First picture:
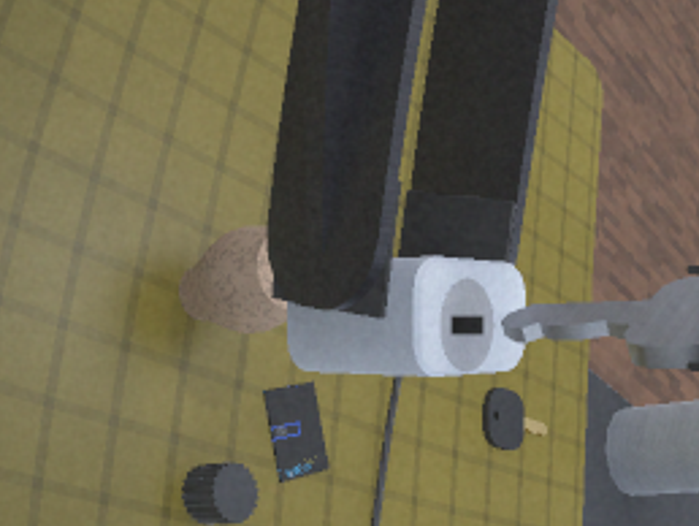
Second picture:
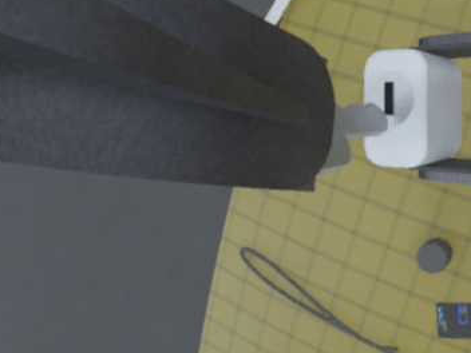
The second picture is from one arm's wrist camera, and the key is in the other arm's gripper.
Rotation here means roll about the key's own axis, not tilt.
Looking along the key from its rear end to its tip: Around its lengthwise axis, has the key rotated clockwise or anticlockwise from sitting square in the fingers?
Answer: anticlockwise
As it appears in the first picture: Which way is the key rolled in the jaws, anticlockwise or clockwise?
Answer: anticlockwise
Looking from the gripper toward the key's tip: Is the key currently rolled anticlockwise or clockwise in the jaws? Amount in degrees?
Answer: anticlockwise, 28.3 deg
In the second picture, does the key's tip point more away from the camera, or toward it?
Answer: away
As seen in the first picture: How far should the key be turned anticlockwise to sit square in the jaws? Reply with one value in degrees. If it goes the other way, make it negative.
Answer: -28.3
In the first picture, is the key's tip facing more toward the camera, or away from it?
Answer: away
